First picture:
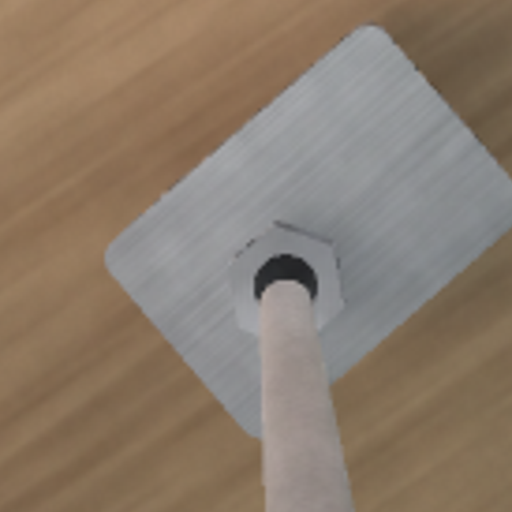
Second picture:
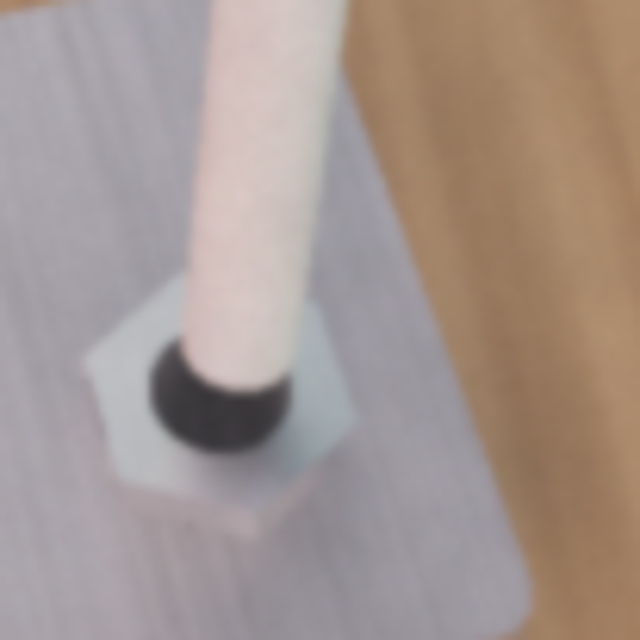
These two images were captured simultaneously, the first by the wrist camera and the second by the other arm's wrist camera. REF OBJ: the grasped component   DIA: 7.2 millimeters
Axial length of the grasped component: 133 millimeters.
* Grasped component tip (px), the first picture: [285, 305]
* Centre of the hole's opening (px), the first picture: [285, 286]
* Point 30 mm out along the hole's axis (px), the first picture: [266, 353]
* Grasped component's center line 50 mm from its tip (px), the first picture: [302, 451]
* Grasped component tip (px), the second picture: [240, 340]
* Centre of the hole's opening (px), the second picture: [220, 388]
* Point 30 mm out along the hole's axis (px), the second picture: [232, 123]
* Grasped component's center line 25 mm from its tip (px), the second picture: [271, 78]
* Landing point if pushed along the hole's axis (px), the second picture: [237, 389]
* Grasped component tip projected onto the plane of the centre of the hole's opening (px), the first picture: [288, 293]
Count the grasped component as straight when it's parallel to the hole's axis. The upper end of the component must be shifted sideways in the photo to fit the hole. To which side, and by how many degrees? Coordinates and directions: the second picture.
Left, 2°
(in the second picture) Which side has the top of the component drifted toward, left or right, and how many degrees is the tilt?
Right, 2°
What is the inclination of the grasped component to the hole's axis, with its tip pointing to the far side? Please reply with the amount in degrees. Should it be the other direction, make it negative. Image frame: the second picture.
-6
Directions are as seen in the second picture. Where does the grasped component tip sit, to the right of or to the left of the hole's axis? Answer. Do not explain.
Right
